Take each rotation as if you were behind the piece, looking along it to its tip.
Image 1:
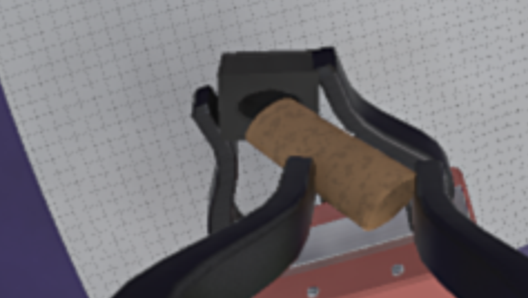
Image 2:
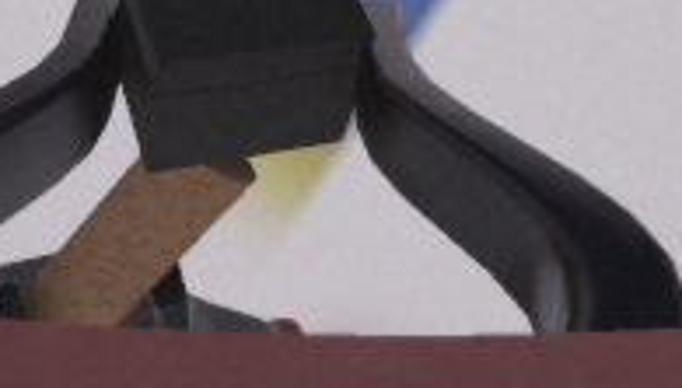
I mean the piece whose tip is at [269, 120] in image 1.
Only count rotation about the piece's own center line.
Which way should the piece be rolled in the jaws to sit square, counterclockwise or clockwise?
clockwise
